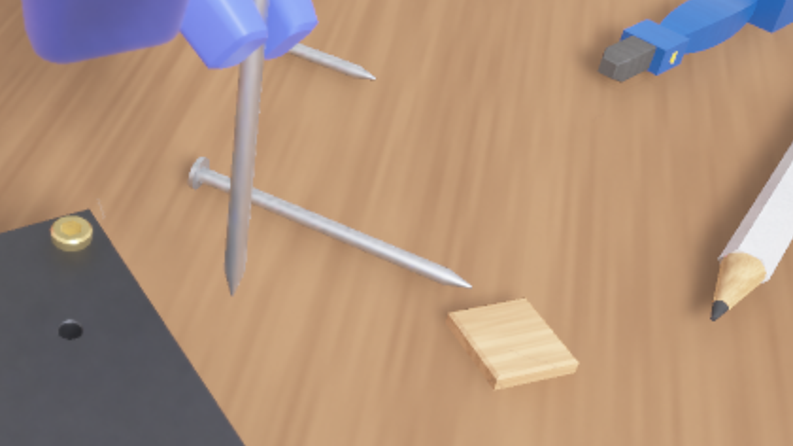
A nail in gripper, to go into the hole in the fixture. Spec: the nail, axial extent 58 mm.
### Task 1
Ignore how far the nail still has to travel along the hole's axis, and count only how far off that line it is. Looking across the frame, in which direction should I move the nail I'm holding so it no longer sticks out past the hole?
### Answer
To the left.

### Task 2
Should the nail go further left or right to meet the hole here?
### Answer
left

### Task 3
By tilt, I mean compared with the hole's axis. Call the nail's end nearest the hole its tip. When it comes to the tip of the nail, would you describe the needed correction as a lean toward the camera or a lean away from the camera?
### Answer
Away

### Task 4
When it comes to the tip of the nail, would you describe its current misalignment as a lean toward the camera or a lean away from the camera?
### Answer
Toward

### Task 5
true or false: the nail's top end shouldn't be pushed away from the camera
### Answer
true

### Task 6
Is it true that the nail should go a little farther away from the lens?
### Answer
No

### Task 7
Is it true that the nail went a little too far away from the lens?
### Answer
Yes

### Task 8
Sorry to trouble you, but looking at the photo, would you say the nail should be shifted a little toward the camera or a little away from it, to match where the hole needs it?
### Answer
toward
